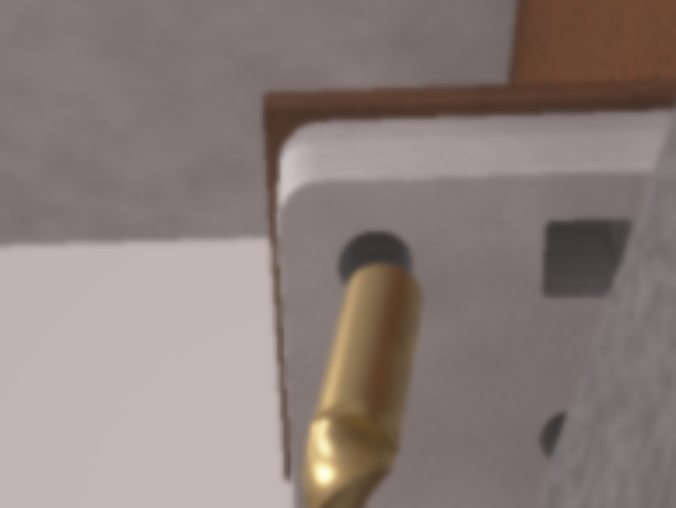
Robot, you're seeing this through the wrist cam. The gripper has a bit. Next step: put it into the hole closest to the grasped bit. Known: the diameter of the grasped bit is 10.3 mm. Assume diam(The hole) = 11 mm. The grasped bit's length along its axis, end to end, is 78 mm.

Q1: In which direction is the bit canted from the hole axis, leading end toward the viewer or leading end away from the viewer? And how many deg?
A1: 1° away
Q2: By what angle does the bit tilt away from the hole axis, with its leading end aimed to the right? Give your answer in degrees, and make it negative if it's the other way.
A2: 7
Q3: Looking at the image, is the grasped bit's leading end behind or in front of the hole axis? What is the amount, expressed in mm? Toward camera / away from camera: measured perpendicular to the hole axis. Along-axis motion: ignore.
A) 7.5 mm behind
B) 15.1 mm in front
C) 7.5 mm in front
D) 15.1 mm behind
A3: C
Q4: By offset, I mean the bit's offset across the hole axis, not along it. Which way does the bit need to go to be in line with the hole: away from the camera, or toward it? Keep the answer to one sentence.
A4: It needs to go away from the camera.
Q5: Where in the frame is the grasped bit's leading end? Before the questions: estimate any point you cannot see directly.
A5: [385, 295]
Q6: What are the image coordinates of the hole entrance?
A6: [375, 265]
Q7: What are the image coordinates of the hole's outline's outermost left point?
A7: [338, 267]
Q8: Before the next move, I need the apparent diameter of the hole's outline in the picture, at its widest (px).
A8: 76
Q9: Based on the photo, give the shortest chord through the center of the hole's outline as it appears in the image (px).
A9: 68
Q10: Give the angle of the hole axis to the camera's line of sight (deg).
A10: 28
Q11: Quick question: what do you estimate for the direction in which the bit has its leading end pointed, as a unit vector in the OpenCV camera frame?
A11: [0.13, -0.60, 0.78]
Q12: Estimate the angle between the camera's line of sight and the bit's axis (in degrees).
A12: 29
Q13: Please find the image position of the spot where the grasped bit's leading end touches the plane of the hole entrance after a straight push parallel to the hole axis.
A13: [381, 217]
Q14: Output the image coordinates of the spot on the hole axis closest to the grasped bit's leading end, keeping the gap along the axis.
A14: [379, 346]
